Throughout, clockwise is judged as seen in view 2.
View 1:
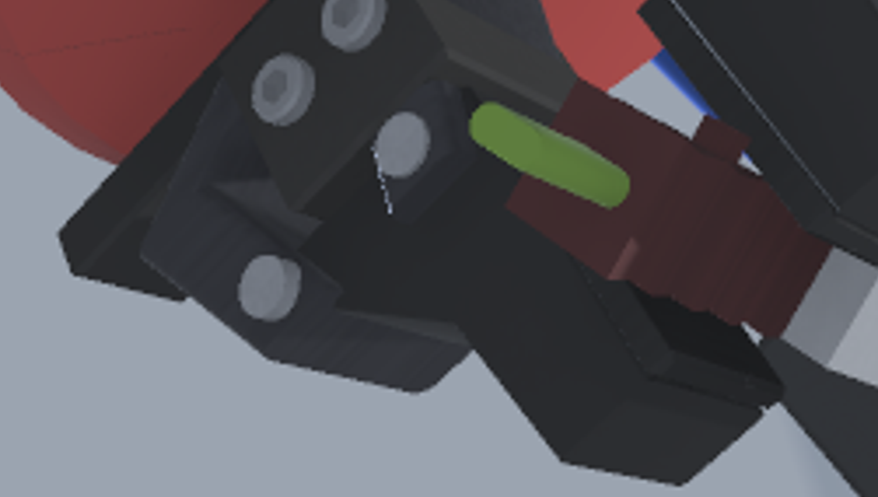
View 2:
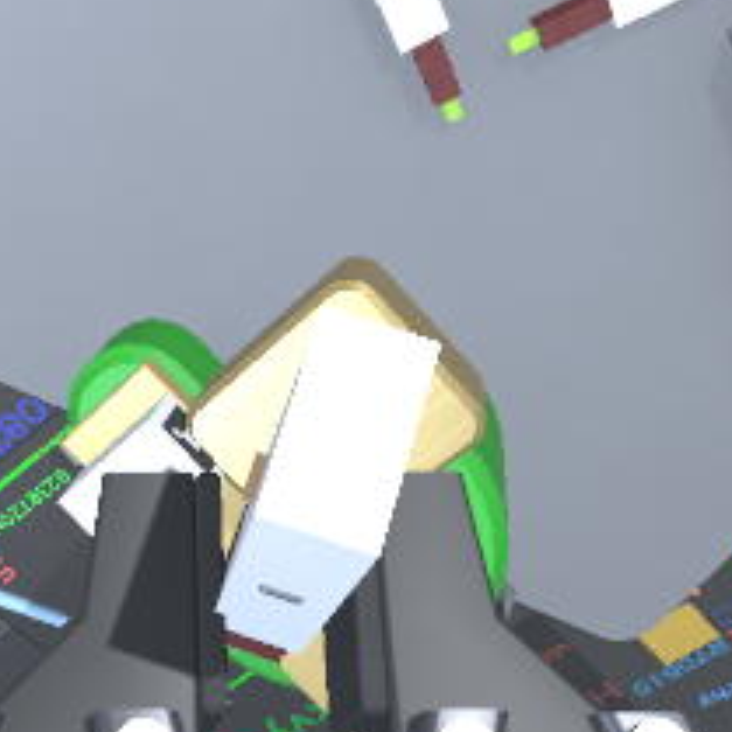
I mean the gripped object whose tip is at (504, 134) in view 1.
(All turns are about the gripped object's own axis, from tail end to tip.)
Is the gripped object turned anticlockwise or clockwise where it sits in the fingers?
clockwise

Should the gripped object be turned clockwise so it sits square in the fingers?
no
